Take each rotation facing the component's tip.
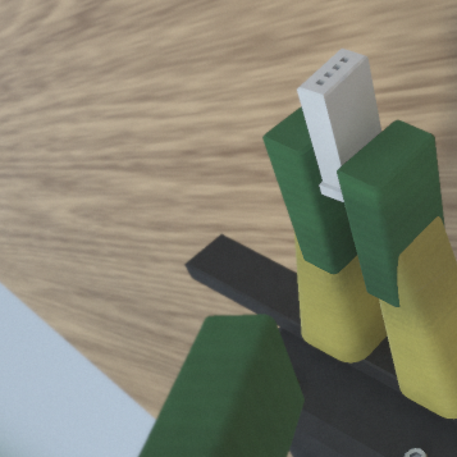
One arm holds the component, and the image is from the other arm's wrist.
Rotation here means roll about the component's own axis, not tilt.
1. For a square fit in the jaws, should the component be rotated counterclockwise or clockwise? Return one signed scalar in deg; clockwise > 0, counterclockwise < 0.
5.9
